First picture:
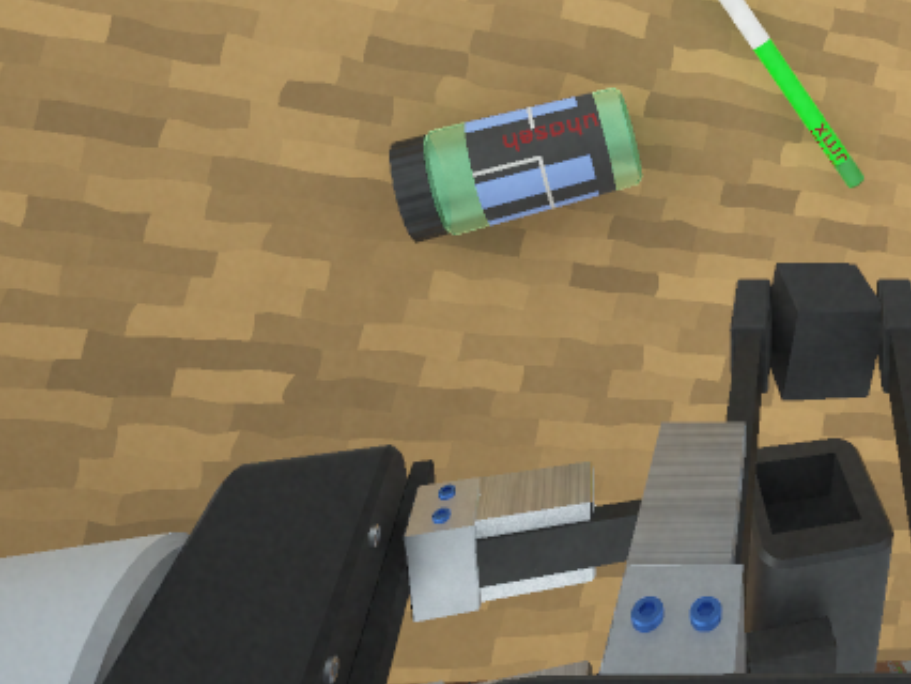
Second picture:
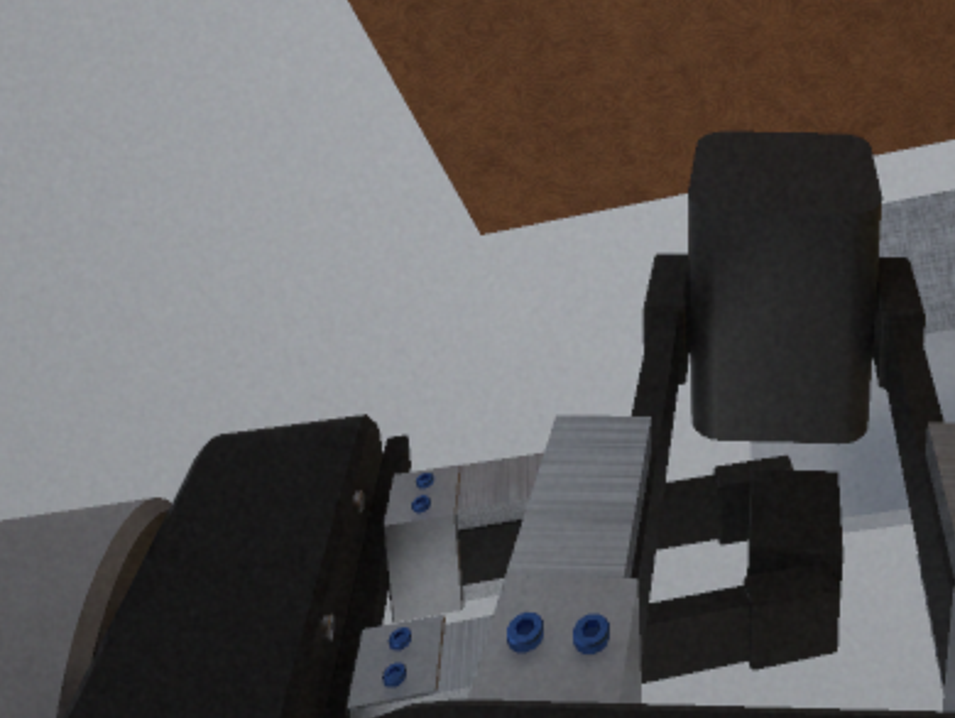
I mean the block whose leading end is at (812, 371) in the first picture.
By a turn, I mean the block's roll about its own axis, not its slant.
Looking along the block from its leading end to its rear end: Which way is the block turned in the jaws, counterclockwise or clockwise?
Clockwise
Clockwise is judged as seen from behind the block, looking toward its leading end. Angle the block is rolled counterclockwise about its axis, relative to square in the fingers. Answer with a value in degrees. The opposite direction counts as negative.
+16
